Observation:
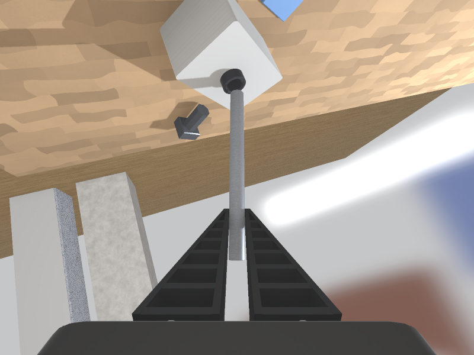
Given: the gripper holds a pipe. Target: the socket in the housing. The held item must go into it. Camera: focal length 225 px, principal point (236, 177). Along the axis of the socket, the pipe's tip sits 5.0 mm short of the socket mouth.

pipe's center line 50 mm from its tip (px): (236, 156)
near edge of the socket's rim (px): (232, 81)
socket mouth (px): (234, 86)
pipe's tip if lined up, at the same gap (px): (237, 91)
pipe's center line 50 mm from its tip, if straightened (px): (261, 152)
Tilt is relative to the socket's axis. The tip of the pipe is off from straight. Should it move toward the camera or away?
toward
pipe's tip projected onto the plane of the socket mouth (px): (234, 88)
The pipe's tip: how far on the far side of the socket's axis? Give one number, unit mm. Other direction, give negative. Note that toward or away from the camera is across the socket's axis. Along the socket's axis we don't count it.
2.9
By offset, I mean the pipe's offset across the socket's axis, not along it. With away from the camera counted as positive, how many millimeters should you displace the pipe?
-2.9 mm
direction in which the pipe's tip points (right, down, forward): [0.00, -0.96, 0.30]
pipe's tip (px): (236, 94)
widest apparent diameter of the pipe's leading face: 13 px
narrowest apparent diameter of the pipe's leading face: 9 px
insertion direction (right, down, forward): [-0.34, -0.90, 0.27]
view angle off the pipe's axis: 52°
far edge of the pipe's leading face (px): (238, 98)
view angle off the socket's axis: 54°
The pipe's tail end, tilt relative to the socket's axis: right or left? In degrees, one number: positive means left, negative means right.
19
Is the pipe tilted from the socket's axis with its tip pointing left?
no
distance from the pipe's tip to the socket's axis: 3.0 mm
